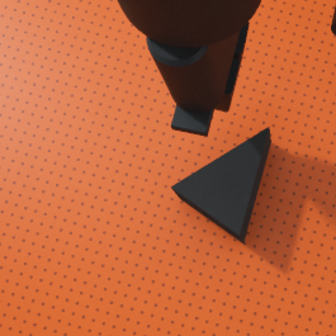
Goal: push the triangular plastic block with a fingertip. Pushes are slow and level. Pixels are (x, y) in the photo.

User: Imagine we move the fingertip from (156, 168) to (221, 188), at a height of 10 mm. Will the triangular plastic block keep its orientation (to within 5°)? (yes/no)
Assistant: no
